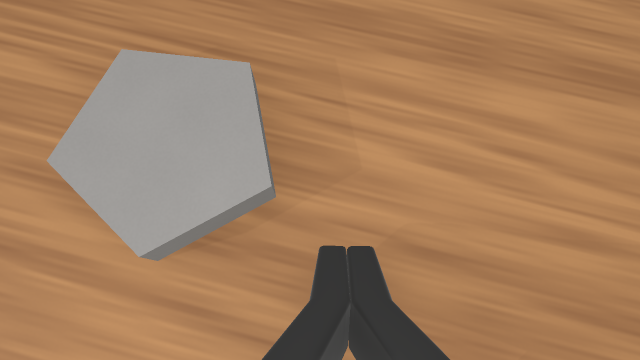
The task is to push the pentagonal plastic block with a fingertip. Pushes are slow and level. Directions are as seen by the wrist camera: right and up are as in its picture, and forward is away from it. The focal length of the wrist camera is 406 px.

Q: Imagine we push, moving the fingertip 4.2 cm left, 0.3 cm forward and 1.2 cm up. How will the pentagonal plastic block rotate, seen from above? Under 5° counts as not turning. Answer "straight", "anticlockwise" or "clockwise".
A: clockwise
